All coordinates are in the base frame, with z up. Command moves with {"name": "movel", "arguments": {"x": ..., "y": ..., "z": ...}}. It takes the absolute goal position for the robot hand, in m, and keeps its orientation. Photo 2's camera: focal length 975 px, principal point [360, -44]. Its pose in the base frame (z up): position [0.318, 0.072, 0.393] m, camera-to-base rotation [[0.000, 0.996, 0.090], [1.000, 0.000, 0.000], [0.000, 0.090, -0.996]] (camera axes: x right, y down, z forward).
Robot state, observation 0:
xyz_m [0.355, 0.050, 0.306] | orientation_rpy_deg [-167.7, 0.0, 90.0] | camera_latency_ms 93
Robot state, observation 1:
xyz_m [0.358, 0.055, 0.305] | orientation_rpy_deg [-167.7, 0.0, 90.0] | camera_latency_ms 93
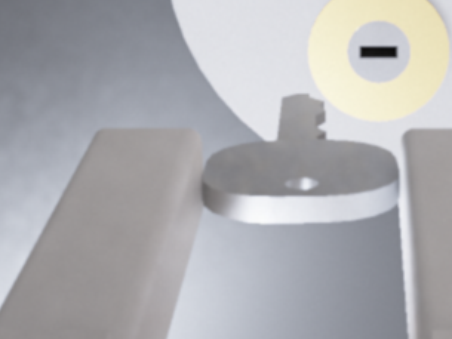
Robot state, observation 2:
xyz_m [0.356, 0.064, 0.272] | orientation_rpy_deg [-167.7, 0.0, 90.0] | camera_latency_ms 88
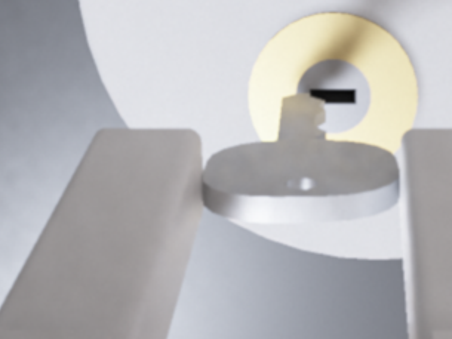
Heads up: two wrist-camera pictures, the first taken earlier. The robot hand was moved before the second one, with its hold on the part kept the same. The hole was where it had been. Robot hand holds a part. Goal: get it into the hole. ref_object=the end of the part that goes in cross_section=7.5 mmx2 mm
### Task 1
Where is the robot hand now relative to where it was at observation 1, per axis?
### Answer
[-0.002, 0.009, -0.033]
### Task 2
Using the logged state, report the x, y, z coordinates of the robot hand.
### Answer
[0.356, 0.064, 0.272]
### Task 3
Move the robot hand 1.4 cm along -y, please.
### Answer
{"name": "movel", "arguments": {"x": 0.356, "y": 0.050, "z": 0.272}}
